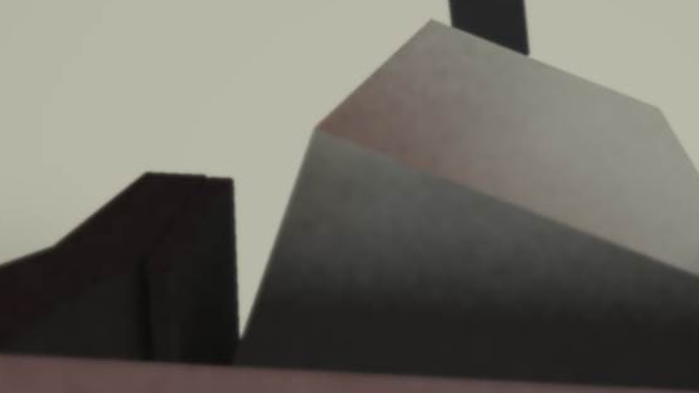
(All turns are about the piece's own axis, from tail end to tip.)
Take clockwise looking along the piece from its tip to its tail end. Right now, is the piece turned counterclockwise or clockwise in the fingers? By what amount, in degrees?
18° counterclockwise
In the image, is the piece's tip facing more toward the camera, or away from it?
away
